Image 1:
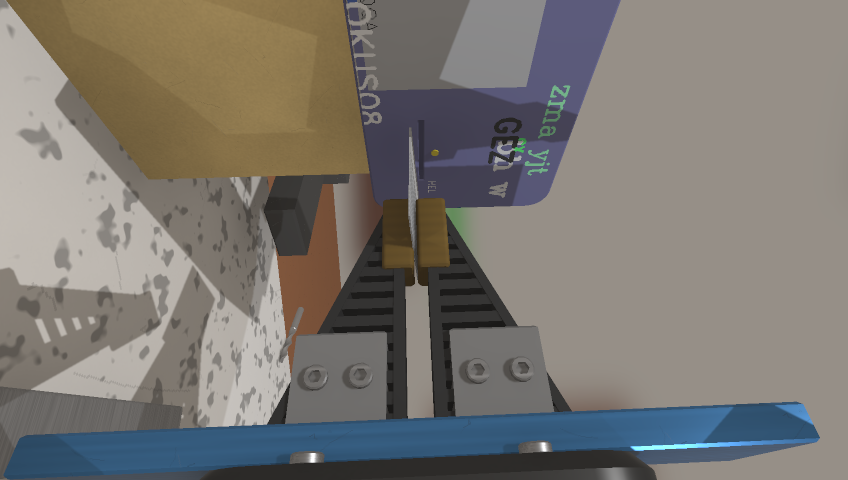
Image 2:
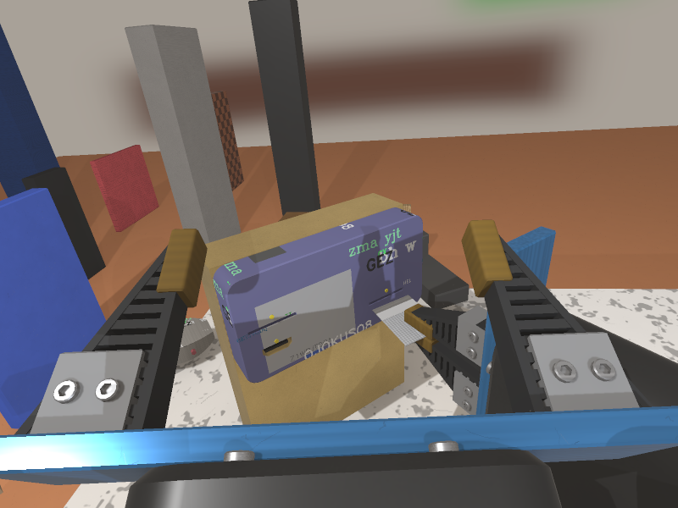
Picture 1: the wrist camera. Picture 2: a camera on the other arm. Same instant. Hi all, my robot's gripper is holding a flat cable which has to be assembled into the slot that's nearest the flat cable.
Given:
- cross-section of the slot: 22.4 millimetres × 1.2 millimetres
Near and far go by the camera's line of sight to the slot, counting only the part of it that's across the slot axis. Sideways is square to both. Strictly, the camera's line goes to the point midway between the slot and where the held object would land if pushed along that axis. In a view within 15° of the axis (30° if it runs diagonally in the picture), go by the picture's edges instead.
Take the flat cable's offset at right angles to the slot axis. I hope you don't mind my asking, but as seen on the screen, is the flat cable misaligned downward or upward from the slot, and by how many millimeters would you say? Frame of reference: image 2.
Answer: Downward, 2 mm

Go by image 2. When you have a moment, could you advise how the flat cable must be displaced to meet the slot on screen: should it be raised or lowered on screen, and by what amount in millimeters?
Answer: Raised, 2 mm

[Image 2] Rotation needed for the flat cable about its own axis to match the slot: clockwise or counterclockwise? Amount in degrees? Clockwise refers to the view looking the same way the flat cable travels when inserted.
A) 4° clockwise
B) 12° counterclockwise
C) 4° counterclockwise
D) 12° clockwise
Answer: A

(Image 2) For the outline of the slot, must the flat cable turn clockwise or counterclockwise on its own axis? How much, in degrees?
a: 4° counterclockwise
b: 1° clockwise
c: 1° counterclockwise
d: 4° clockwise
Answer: d

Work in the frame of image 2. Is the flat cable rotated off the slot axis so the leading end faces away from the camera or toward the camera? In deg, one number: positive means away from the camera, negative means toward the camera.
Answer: +5

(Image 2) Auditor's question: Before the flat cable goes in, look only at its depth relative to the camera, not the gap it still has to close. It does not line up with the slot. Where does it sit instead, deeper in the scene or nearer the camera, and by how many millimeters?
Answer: Deeper in the scene, 1 mm

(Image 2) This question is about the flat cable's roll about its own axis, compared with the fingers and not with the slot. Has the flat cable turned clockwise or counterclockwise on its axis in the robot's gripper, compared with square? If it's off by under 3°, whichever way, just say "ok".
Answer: Counterclockwise

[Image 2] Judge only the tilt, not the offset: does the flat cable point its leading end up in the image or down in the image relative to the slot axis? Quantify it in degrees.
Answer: Up, 7°

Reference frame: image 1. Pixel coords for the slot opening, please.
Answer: (421, 152)

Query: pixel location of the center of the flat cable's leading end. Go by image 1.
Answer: (414, 162)

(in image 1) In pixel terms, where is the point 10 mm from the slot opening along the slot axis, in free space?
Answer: (422, 180)

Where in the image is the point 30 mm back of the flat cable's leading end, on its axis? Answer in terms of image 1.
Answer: (413, 248)

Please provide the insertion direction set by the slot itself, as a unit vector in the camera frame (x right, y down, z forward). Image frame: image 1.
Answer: [-0.04, -0.83, 0.56]

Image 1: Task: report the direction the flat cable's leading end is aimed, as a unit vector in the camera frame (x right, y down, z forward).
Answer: [-0.02, -0.74, 0.67]

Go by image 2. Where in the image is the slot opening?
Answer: (386, 296)

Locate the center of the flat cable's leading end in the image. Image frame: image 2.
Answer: (390, 302)

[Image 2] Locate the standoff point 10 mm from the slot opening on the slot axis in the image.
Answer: (399, 304)

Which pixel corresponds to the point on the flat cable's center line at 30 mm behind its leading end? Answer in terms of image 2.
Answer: (425, 335)

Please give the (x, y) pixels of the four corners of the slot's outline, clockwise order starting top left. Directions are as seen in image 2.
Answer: (369, 303), (402, 287), (402, 289), (369, 305)

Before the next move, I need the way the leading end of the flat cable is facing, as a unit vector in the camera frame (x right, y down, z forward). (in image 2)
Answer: [-0.43, -0.41, 0.80]

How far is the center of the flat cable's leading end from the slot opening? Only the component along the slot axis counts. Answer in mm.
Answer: 4 mm

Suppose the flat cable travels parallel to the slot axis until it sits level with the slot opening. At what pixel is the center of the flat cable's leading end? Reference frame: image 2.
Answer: (386, 299)

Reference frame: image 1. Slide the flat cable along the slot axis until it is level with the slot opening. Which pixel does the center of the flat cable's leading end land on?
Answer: (413, 152)
